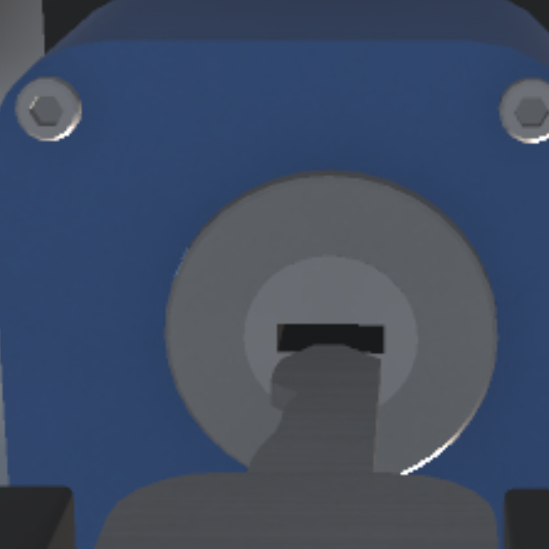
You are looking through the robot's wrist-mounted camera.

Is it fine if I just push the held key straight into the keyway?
Yes. It's lined up and straight, so slide it straight in.
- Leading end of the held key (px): (329, 357)
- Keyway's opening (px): (330, 338)
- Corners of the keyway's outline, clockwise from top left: (276, 324), (384, 324), (384, 353), (277, 352)
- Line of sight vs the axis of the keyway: 21°
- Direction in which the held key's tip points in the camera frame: [0.02, -0.27, 0.96]
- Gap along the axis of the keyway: 4 mm
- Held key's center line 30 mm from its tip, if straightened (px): (304, 527)
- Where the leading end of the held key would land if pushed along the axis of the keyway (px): (332, 338)
